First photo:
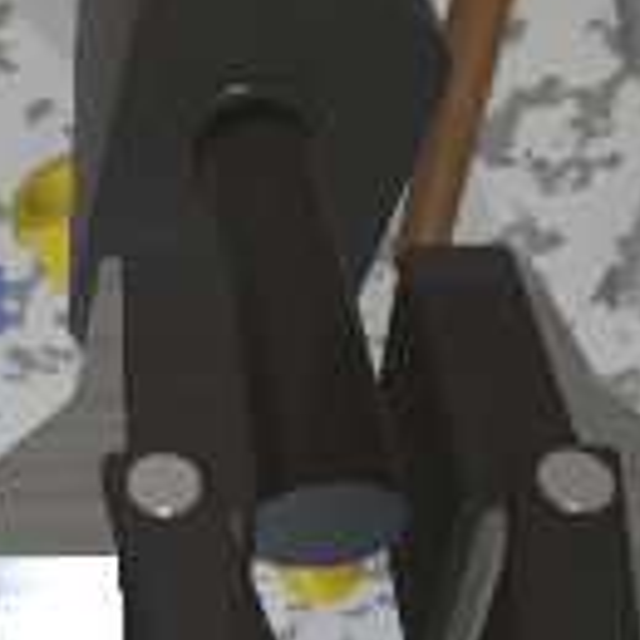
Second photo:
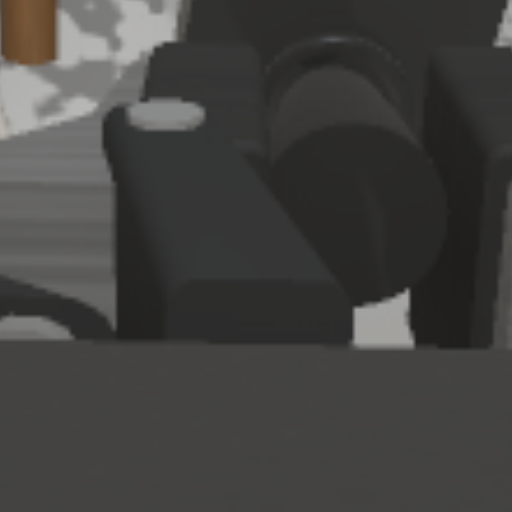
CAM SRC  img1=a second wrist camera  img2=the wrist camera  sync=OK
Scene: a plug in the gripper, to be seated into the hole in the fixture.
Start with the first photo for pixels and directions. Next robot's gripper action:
Tilt the plug's rear end 10° to the near side, pivoting on its leading end. Then guide it straight in.
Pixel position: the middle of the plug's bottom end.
(258, 161)
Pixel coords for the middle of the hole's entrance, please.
(254, 156)
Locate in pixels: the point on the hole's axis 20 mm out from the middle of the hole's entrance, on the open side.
(275, 292)
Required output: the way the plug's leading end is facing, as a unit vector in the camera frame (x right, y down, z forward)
[-0.05, -0.77, 0.64]
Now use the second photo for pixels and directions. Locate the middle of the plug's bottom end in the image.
(331, 120)
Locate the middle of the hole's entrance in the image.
(333, 116)
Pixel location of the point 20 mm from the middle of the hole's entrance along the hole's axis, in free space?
(352, 190)
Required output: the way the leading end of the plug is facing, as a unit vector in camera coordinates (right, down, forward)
[0.08, -0.22, 0.97]
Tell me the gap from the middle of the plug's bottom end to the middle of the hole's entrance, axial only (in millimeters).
1
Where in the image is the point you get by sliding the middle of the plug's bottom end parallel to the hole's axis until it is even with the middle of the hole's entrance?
(330, 117)
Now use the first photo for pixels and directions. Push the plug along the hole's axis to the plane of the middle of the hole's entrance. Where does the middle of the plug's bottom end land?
(257, 155)
